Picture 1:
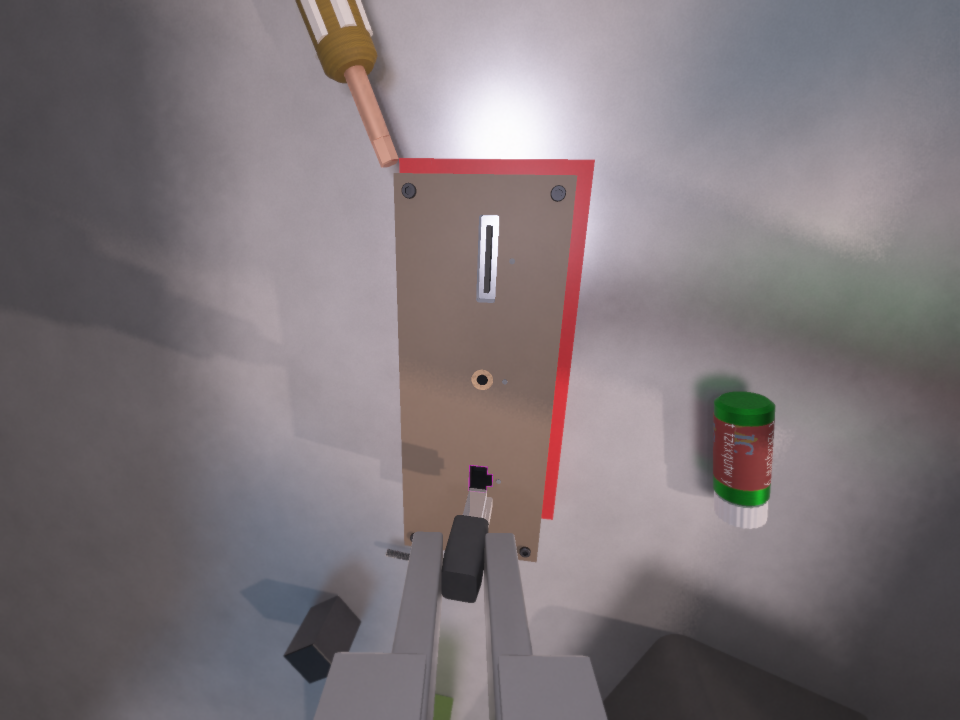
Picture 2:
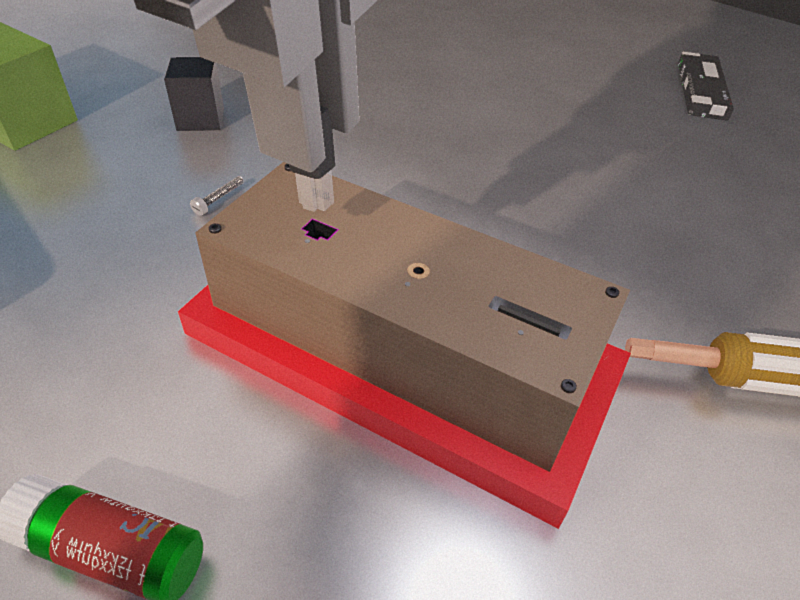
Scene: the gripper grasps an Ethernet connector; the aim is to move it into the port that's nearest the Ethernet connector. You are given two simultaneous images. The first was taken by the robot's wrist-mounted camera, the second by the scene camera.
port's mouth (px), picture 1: [478, 479]
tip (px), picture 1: [478, 500]
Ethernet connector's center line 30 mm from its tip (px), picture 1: [463, 566]
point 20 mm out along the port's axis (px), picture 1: [472, 510]
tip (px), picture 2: [316, 203]
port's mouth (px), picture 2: [319, 229]
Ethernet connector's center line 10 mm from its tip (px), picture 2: [314, 180]
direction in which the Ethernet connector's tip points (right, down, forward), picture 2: [0.01, 0.74, 0.67]
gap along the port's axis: 14.4 mm
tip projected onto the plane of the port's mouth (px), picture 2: [318, 232]
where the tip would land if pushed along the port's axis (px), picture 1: [482, 478]
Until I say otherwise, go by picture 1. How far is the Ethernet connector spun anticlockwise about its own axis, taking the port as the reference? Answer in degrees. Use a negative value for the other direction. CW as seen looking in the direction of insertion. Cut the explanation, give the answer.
1
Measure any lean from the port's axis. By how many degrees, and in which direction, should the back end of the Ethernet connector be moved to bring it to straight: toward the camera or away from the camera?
5°, toward the camera
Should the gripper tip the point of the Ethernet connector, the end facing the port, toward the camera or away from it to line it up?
Away from it
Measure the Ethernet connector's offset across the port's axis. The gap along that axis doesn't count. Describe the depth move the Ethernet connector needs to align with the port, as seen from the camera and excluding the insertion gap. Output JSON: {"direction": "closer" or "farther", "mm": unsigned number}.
{"direction": "farther", "mm": 0.8}
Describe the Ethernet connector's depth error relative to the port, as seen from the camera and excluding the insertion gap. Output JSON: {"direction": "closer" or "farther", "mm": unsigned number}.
{"direction": "closer", "mm": 0.8}
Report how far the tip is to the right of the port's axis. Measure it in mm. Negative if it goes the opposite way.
1.6
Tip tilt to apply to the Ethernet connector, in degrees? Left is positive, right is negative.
+2°
